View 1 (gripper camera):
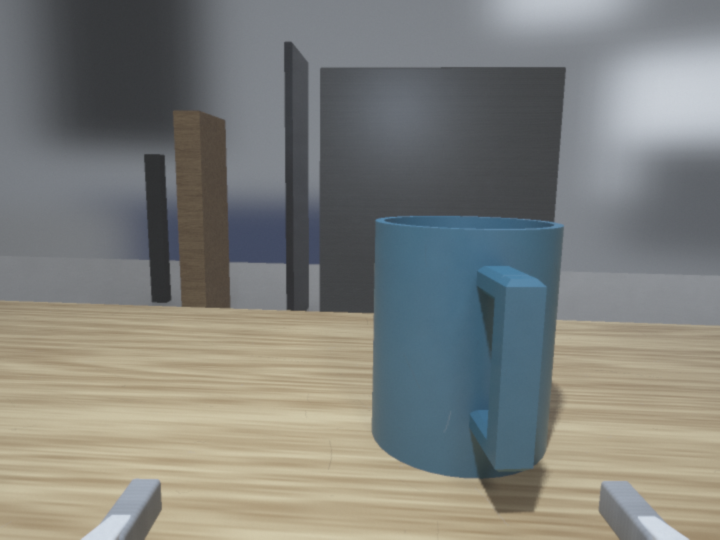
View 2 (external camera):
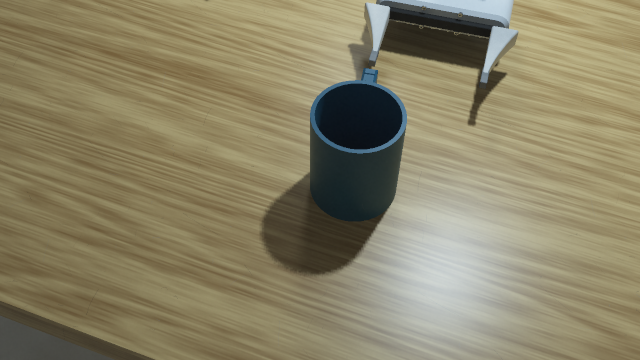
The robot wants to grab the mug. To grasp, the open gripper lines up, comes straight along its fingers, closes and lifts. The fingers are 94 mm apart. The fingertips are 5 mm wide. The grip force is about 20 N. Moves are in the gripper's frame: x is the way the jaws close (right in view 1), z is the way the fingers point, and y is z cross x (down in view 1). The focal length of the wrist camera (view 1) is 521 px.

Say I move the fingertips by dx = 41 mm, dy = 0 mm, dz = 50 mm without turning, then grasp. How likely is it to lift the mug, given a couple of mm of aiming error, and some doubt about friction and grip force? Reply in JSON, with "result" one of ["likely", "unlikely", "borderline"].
{"result": "likely"}

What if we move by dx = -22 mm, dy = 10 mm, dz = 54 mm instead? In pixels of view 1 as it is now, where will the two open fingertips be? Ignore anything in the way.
[155, 421] and [450, 423]

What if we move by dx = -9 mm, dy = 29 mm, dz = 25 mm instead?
[167, 536] and [513, 537]
